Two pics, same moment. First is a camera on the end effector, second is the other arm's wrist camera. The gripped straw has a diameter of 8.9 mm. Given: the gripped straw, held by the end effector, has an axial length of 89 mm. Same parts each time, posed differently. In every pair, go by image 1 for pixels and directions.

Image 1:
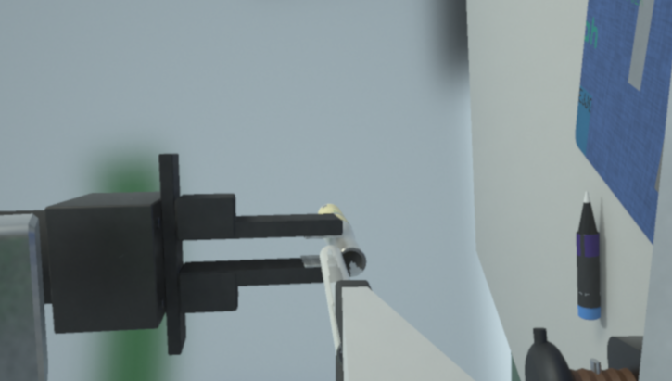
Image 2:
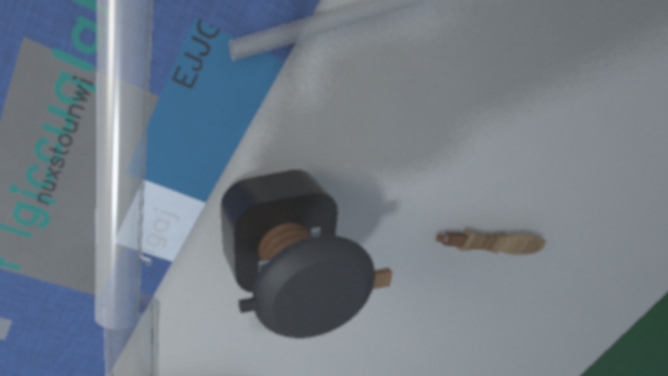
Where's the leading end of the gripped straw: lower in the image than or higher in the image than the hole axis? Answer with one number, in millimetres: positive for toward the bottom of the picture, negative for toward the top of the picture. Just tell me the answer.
-2.9
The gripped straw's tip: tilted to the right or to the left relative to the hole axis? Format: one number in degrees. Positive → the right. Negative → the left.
0.0
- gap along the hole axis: 0.3 mm

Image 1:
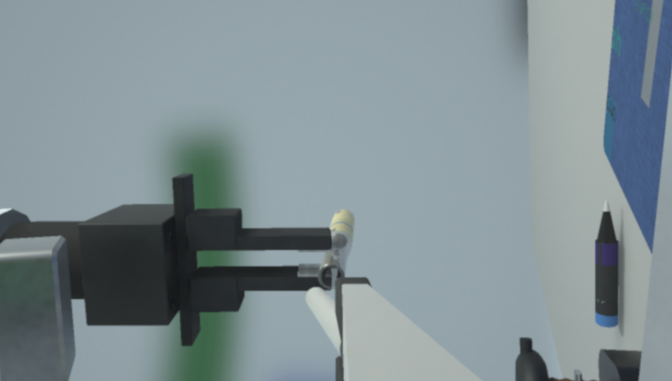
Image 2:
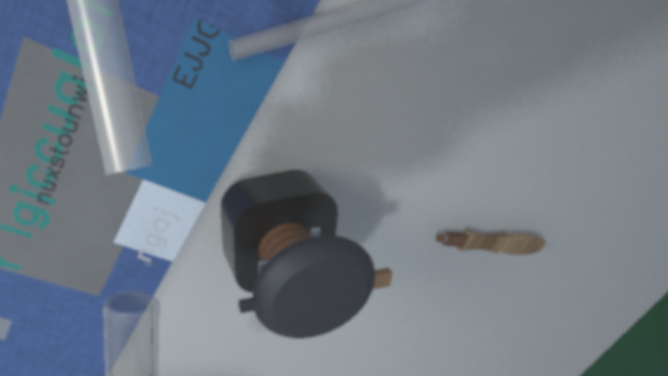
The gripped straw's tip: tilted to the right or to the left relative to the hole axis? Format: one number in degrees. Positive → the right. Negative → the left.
-8.6
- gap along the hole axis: 30.0 mm

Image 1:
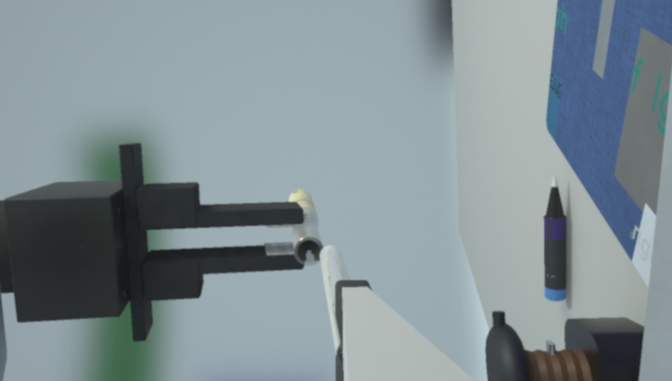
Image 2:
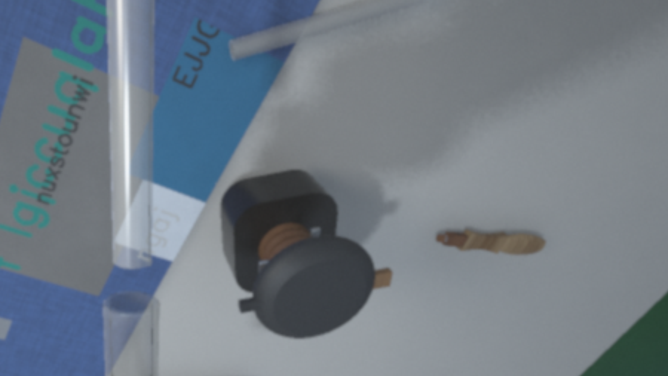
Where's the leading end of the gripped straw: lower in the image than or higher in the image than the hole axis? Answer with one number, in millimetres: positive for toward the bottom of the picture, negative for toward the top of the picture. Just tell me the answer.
0.2
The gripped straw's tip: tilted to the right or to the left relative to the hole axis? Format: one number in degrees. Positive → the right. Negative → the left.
1.1
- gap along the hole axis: 6.4 mm

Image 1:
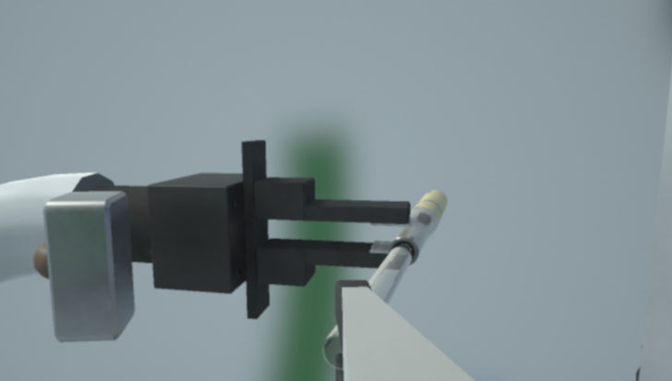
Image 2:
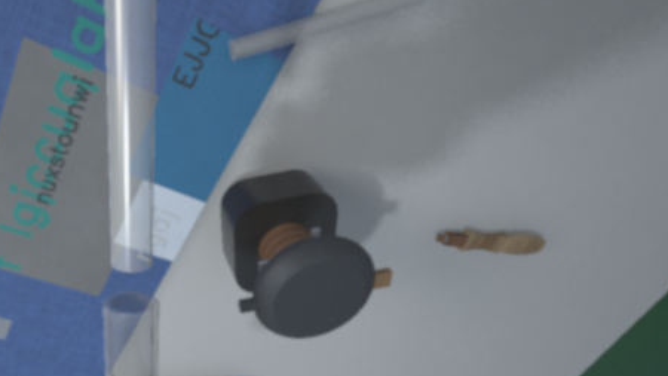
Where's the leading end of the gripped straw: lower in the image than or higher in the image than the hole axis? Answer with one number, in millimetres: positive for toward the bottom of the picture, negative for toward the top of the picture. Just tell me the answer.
0.3
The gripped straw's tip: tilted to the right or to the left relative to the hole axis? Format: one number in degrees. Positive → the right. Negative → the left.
0.0
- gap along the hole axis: 9.0 mm

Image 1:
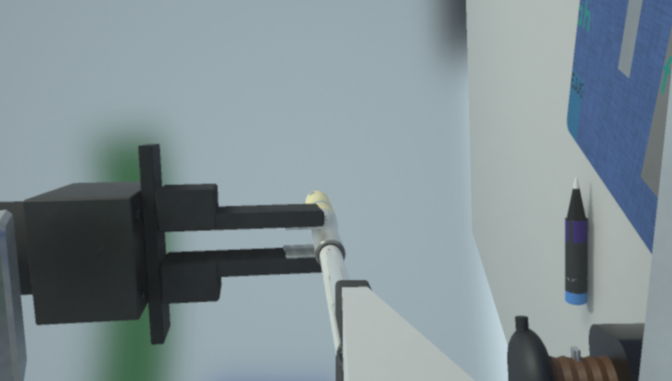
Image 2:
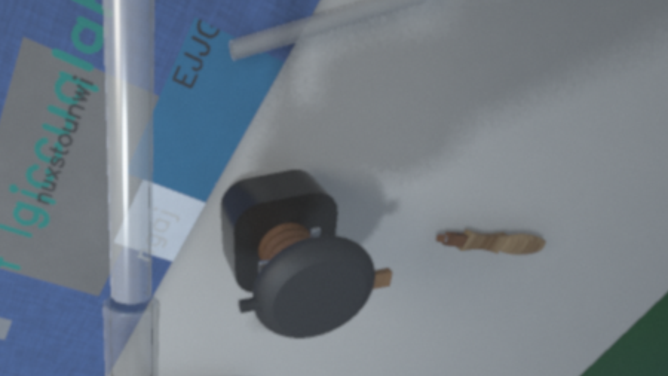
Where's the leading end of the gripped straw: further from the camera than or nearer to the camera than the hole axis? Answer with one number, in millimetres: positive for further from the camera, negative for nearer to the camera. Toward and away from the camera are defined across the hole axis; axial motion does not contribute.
0.0
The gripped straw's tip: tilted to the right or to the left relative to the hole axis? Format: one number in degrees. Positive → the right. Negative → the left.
0.0
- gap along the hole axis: 1.8 mm
